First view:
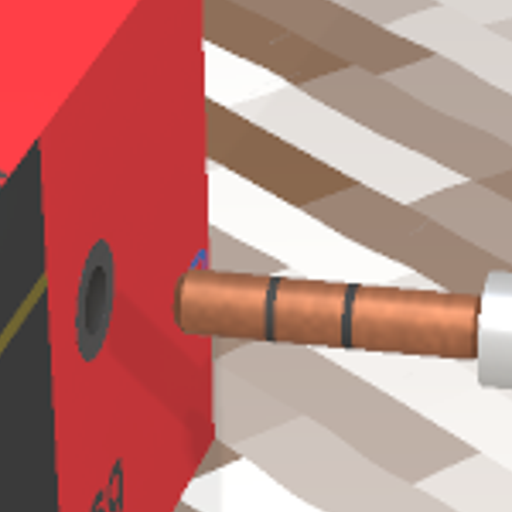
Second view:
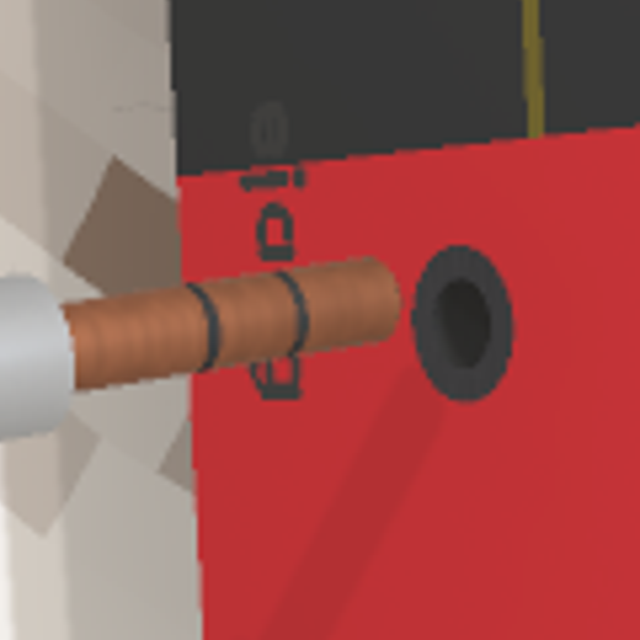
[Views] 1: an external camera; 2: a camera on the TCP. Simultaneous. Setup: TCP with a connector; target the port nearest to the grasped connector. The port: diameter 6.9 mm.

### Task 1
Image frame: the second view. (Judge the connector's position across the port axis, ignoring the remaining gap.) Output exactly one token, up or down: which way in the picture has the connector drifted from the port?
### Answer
up
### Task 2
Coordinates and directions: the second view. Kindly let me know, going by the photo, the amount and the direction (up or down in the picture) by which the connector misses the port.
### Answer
Up, 2.3 mm
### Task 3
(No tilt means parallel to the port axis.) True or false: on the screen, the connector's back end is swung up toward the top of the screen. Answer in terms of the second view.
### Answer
False
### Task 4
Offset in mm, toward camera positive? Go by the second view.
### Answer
2.7 mm
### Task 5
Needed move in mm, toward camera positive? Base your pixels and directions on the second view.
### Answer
-2.7 mm
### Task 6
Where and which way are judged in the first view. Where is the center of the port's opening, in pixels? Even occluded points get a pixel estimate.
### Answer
(95, 300)
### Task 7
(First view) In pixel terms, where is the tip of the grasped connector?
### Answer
(178, 300)
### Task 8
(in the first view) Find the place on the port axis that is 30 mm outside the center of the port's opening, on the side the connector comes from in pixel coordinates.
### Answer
(394, 339)
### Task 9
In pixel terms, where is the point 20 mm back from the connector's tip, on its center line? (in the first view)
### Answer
(383, 319)
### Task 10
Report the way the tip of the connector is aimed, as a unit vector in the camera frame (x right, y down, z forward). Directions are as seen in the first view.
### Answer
[-0.99, -0.10, 0.05]
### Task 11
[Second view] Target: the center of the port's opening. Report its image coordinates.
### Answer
(461, 323)
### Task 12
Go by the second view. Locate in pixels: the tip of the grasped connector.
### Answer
(383, 298)
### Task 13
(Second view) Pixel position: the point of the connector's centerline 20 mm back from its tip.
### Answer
(153, 334)
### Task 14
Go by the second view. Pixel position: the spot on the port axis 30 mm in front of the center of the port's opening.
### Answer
(123, 349)
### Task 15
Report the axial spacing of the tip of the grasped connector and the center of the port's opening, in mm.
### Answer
9.2
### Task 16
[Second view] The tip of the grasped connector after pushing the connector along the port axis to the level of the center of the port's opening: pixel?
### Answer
(482, 291)
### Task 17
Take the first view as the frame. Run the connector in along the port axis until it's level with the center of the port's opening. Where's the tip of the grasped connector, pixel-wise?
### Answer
(86, 288)
